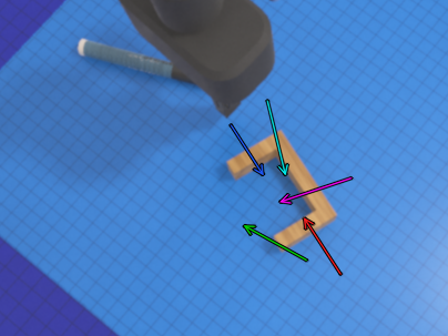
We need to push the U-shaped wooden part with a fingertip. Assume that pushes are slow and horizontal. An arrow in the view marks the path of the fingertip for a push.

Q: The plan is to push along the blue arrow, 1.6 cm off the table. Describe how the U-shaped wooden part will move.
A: It slides, and turns counterclockwise by about 15° (seen from above).
